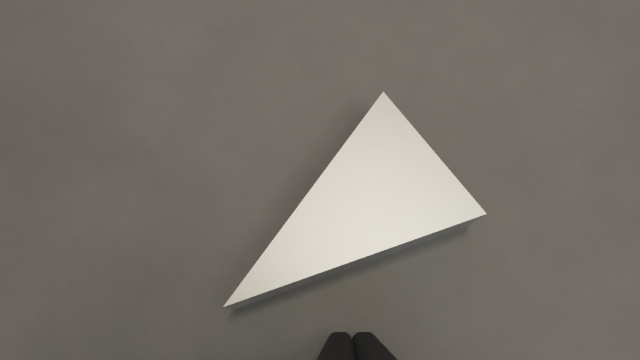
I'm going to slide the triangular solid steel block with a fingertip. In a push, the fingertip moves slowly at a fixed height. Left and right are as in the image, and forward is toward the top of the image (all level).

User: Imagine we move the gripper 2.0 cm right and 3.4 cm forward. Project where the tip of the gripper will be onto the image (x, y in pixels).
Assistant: [418, 228]

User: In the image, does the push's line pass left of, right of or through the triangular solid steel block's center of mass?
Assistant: Right of it

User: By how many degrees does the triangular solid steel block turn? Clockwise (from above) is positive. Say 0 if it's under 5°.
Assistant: -15

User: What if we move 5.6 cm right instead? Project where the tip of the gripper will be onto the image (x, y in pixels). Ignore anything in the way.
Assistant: [554, 350]

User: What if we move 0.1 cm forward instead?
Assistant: [351, 347]

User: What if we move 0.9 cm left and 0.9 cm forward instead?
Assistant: [317, 314]

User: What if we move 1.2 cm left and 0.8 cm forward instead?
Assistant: [306, 321]
